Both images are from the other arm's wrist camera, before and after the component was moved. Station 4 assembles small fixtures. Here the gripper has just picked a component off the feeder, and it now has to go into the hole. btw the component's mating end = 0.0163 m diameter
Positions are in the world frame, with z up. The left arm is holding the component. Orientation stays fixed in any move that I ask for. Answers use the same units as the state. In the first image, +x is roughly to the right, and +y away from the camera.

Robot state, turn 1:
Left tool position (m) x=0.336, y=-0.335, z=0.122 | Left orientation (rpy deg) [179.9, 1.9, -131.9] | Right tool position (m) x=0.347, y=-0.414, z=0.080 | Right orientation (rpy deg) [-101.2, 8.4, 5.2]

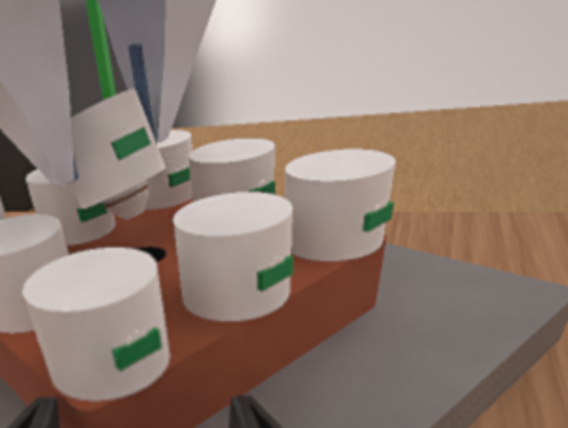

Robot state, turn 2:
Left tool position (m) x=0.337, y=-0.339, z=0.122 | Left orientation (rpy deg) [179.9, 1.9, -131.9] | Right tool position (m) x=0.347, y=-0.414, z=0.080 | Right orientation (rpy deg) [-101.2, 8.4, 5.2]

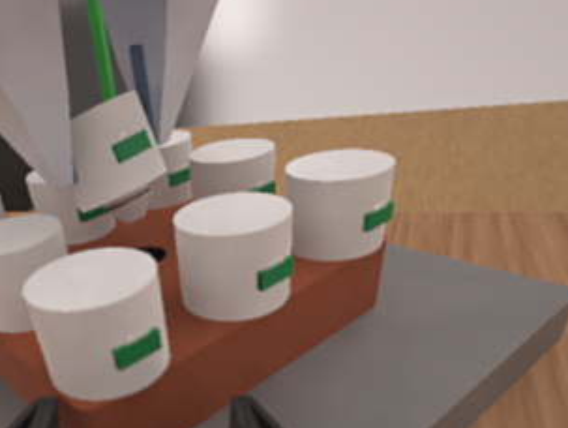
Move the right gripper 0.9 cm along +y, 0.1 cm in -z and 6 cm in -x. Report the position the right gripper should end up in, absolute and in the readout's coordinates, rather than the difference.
x=0.287, y=-0.405, z=0.079
